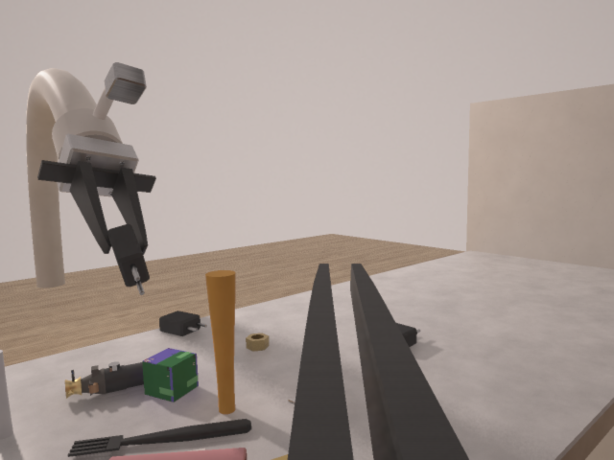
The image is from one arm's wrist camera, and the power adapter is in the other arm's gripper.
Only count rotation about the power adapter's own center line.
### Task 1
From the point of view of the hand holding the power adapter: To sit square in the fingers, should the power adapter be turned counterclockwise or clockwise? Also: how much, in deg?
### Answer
counterclockwise, 28°
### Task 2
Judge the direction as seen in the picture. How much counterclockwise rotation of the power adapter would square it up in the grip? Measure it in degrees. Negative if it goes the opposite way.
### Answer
-28
